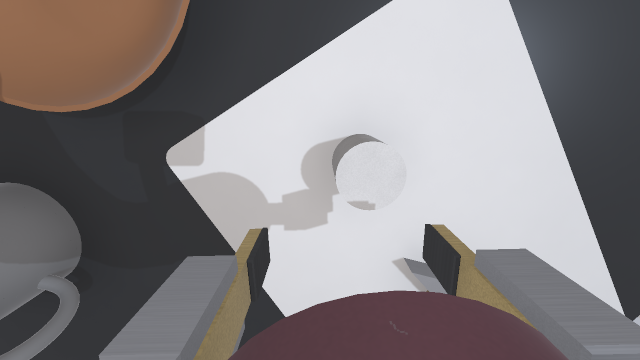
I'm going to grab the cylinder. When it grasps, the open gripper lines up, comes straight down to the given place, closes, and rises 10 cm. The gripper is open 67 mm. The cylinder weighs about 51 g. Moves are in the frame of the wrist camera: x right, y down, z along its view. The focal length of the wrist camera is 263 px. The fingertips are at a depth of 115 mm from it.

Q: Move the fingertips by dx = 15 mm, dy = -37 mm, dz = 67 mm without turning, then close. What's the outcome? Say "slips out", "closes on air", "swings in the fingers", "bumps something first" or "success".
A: success
